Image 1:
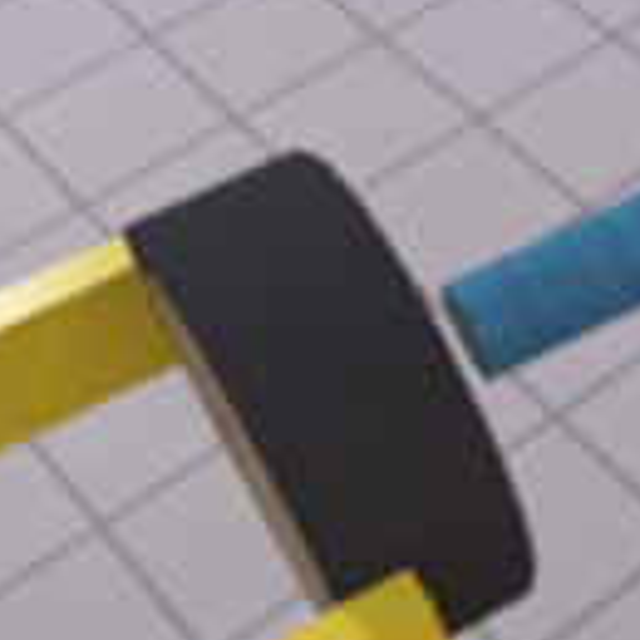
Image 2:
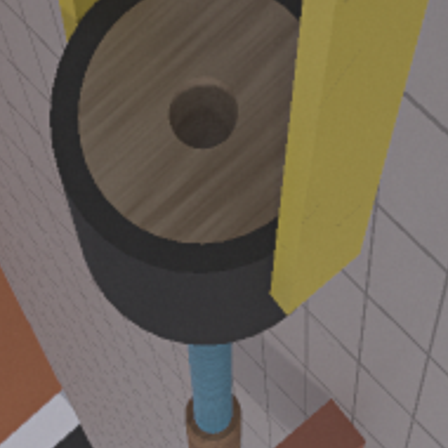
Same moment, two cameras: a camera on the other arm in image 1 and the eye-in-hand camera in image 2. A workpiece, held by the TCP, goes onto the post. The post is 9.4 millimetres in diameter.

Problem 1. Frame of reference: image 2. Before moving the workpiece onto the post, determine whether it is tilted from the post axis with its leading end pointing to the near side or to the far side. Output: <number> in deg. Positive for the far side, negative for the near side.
-1
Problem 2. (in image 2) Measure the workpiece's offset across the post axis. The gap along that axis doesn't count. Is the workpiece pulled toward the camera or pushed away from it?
pushed
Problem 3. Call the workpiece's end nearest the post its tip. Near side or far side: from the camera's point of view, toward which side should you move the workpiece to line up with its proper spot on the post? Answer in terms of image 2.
Near side
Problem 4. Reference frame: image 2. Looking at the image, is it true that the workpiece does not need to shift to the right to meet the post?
Yes
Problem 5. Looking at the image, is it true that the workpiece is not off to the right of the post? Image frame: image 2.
No
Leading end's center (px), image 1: (416, 374)
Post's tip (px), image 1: (465, 333)
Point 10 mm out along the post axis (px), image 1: (361, 383)
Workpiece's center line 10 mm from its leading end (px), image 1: (311, 426)
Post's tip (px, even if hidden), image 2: (205, 246)
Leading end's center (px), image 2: (208, 213)
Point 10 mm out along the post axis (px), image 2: (202, 196)
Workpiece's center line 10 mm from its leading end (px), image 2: (205, 154)
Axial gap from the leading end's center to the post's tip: 5.3 mm
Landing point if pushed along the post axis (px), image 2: (209, 238)
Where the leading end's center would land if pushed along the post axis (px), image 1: (471, 347)
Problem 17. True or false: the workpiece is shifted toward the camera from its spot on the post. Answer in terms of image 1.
False
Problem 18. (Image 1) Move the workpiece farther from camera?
No
